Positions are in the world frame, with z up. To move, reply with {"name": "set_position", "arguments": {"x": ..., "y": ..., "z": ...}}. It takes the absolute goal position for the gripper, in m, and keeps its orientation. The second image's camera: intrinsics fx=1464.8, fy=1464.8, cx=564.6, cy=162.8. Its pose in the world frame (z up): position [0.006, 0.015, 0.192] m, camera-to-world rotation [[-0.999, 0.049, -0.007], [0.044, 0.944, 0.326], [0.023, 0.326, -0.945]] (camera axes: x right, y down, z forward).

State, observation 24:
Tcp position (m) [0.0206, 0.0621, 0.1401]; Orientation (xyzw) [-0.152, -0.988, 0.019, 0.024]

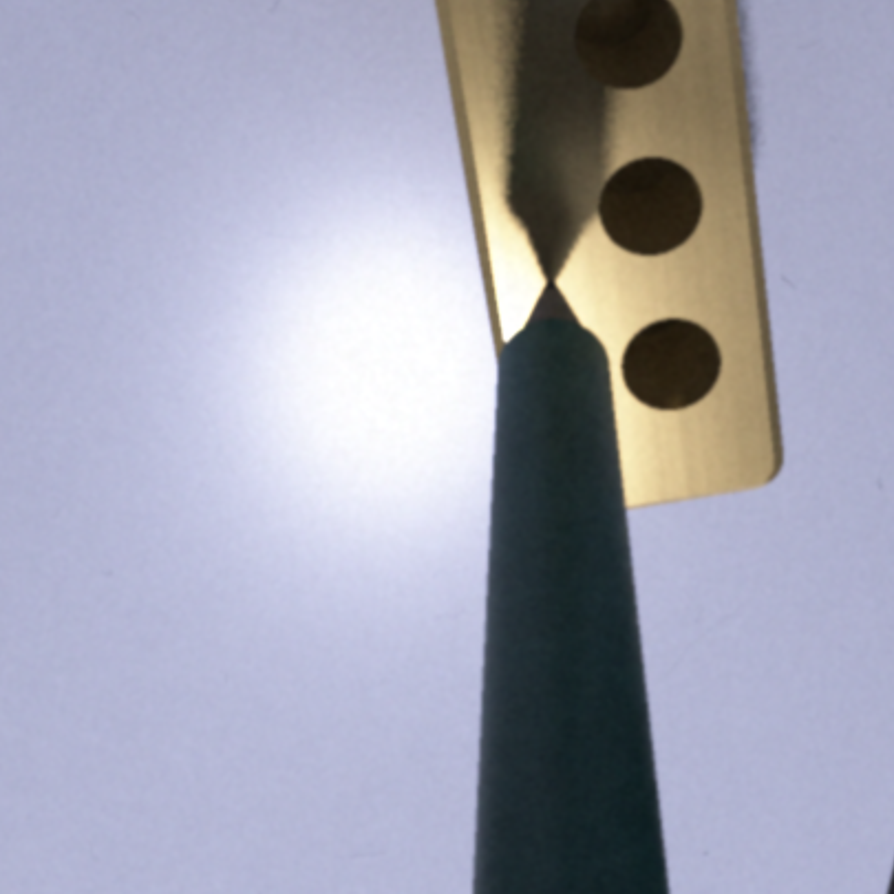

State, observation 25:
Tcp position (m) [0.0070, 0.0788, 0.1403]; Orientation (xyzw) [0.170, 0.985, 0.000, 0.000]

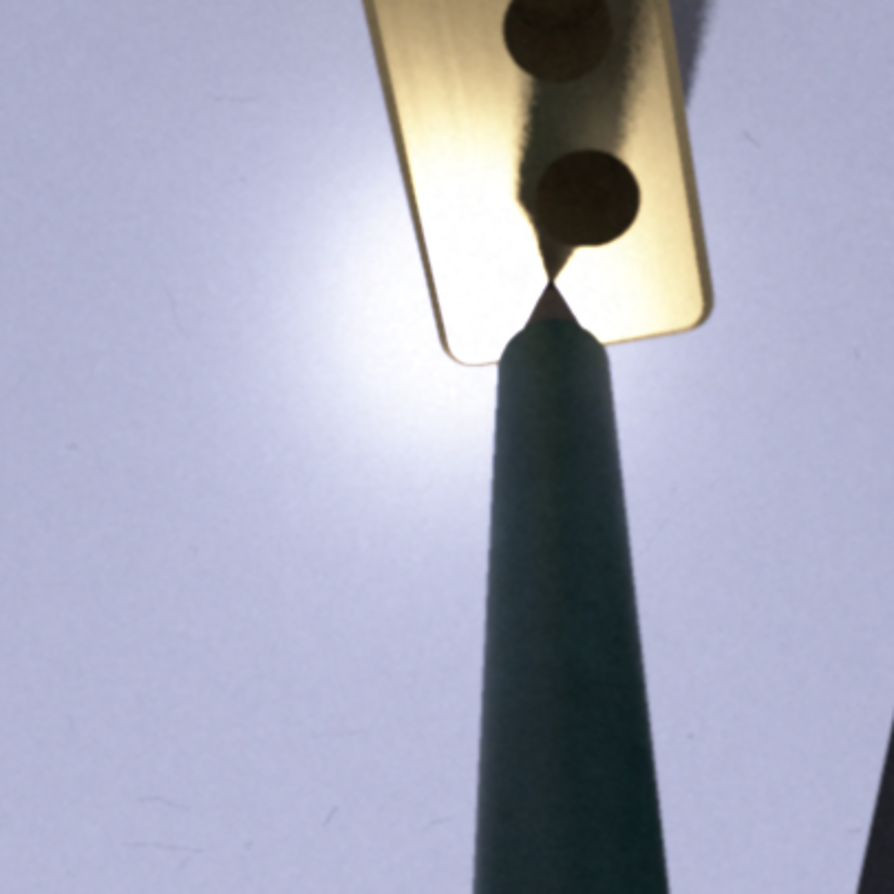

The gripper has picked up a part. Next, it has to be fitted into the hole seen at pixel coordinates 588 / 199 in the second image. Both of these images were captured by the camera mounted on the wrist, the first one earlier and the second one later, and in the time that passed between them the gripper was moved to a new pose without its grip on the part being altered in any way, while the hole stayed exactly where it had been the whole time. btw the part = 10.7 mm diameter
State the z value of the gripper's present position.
0.1403 m

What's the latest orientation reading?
[0.170, 0.985, 0.000, 0.000]
